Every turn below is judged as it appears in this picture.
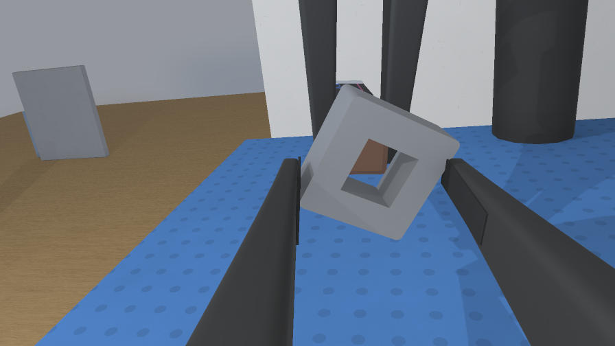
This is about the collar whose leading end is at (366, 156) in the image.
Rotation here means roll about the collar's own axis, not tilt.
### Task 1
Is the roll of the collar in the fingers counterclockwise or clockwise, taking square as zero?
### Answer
clockwise
